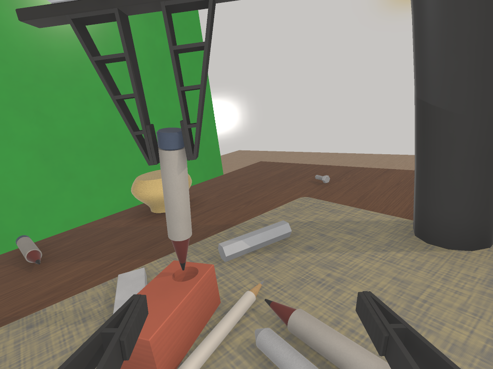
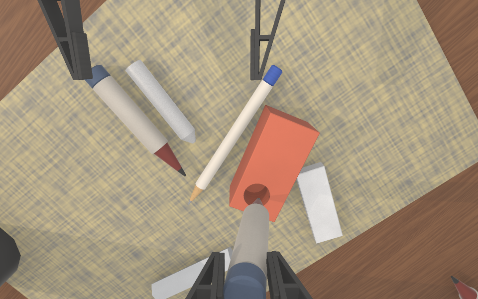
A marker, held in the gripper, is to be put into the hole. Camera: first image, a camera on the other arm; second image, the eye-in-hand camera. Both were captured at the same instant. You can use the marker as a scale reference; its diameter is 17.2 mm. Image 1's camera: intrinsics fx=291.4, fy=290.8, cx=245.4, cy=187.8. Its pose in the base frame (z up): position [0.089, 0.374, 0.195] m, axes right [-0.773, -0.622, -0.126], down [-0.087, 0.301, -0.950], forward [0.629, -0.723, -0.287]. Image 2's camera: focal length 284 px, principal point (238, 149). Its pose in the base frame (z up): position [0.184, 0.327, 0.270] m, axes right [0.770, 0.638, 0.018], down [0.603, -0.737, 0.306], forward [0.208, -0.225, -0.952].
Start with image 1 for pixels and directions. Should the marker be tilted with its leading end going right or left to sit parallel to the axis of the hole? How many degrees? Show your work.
Leading end at (183, 269)
50 mm back along its center line: (178, 213)
If it were straight, that would be at (170, 209)
The difference has a component of 6.8 px right
At about 1.44 px/mm, that's 6.8 / 1.44 = 4.7 mm
Its back end leans asin(4.7 / 50) = 5° that way, so its leading end points left
So: 5° right
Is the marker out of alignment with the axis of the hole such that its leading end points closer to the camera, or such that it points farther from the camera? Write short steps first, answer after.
If it were straight, the marker would be seen about 60° from end-on
It's seen about 51° from end-on
Its back end leans 60 - 51 = 9° closer to the camera, so its leading end points farther from the camera
So: Farther
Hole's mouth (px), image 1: (185, 273)
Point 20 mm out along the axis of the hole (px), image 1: (180, 250)
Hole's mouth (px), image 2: (256, 195)
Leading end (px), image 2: (258, 198)
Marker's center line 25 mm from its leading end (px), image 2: (256, 211)
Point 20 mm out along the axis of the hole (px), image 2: (259, 208)
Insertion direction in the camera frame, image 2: [-0.02, -0.31, 0.95]
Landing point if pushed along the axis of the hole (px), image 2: (258, 196)
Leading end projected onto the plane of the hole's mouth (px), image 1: (184, 273)
